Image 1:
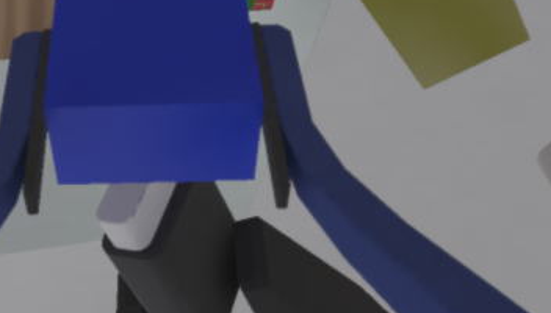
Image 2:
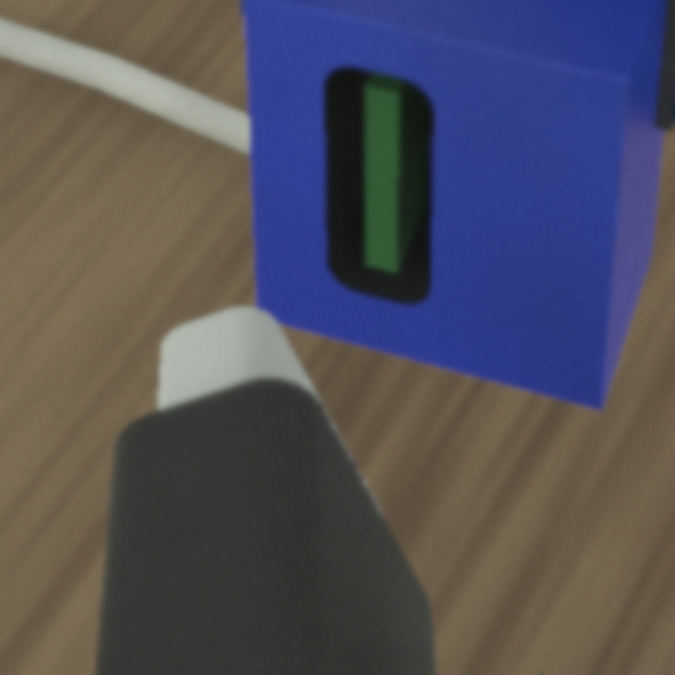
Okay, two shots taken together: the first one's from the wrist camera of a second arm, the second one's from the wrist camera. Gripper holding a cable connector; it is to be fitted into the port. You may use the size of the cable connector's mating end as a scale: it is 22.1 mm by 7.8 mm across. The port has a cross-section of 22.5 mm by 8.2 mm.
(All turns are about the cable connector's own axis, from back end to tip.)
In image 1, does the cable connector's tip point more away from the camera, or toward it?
toward
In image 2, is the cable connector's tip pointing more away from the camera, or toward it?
away
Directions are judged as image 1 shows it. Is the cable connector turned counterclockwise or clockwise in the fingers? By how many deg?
clockwise, 23 deg
